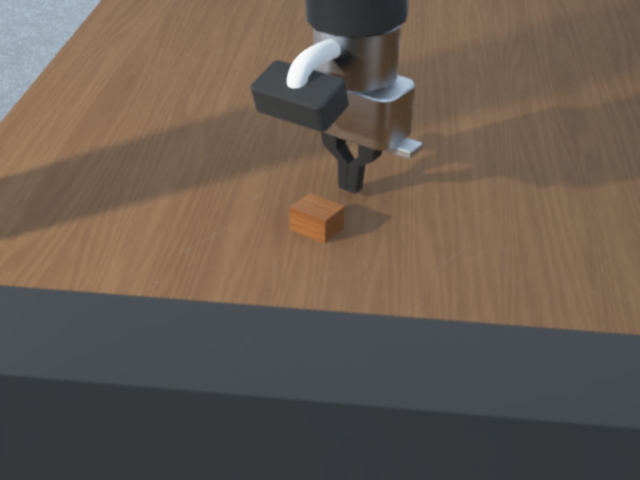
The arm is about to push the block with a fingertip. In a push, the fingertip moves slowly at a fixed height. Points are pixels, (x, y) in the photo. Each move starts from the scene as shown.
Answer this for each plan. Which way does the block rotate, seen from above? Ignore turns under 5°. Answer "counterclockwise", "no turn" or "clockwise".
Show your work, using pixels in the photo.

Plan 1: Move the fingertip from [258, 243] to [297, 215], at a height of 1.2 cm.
Center of mass: [317, 217]
Looking along the push, its line passes 1.2 cm left of the center of mass.
Pushing on the left turns it clockwise.
Answer: clockwise

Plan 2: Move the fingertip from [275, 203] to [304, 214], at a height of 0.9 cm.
Center of mass: [317, 217]
The line of the push goes through the center of mass.
That leaves almost no lever to turn it.
Answer: no turn

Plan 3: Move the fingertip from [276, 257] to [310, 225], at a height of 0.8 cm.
Center of mass: [317, 217]
The line of the push goes through the center of mass.
That leaves almost no lever to turn it.
Answer: no turn

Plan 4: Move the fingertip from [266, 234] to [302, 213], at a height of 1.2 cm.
Center of mass: [317, 217]
Looking along the push, its line passes 1.1 cm left of the center of mass.
Pushing on the left turns it clockwise.
Answer: clockwise
